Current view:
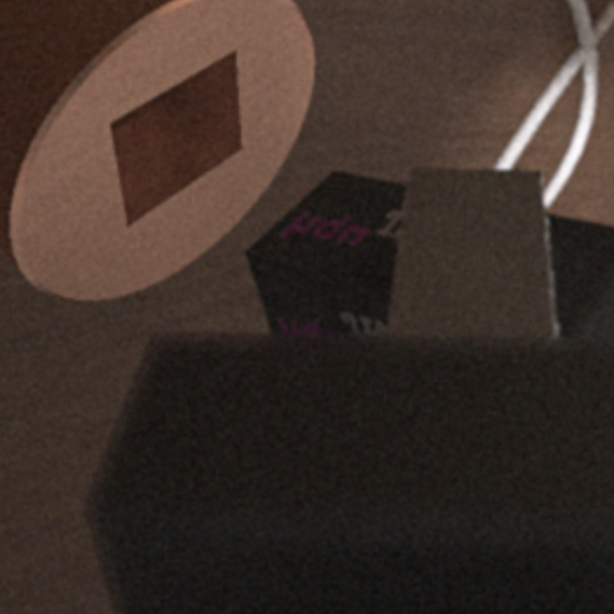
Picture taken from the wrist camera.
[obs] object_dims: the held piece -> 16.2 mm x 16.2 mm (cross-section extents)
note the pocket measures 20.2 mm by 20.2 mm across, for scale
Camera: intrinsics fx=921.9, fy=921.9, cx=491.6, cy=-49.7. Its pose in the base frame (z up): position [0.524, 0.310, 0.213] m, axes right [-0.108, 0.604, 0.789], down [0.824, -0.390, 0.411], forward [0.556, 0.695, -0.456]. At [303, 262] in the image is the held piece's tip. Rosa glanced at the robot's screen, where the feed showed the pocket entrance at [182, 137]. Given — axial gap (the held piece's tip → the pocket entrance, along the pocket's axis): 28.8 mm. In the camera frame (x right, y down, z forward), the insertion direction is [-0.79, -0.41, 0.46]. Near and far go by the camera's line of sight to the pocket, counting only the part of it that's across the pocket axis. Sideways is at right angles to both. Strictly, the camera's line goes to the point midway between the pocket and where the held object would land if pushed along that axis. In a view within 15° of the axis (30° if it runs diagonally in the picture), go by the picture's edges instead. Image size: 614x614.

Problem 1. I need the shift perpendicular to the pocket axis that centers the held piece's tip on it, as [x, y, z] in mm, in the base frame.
[1.8, 3.9, 0.0]
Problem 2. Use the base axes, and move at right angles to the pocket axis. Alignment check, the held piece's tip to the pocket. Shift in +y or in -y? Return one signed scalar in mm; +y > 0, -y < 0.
4
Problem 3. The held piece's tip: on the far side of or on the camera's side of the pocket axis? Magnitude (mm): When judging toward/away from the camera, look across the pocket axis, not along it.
camera's side, 3 mm
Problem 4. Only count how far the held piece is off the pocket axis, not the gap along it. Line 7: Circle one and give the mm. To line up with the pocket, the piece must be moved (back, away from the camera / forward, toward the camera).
Back, away from the camera, 3 mm
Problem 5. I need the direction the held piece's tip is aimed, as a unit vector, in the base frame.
[0.35, -0.15, -0.92]
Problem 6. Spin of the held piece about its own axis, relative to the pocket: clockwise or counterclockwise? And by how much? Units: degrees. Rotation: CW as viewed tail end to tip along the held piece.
clockwise, 3°
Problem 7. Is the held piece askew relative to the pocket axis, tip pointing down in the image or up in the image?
down
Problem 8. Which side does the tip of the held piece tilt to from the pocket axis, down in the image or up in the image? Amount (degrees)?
down, 17°
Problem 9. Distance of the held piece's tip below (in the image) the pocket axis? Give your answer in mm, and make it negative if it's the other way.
3
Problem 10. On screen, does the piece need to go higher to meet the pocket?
Yes
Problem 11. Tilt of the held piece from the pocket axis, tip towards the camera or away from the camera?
away
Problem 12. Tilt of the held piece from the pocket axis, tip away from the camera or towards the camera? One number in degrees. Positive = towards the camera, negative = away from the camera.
-15
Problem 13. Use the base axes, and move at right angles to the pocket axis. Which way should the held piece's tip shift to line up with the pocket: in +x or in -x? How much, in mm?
+x, 2 mm
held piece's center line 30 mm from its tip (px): [516, 319]
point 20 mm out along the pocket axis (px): [279, 214]
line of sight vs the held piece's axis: 51°
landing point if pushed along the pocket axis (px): [157, 143]
